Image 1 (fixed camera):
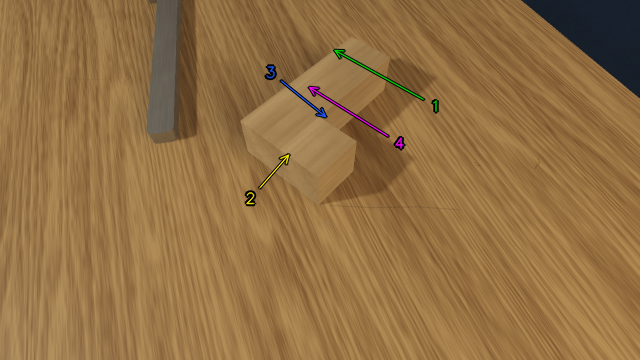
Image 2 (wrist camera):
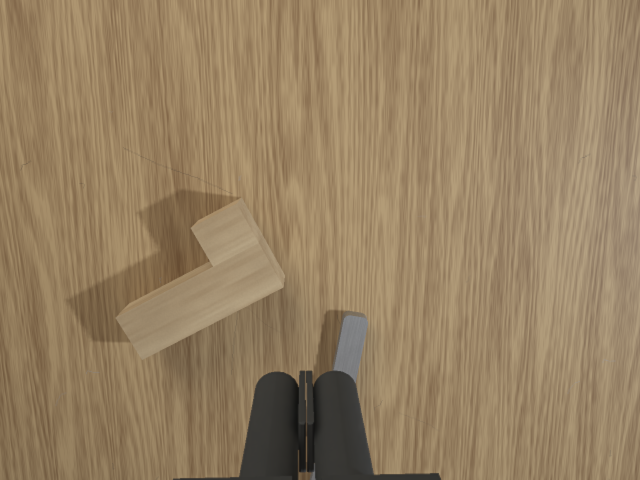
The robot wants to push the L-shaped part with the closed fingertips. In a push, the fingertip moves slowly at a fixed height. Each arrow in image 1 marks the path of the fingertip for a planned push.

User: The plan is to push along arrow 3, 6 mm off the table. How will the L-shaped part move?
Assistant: It slides, and turns clockwise by about 30° (seen from above).
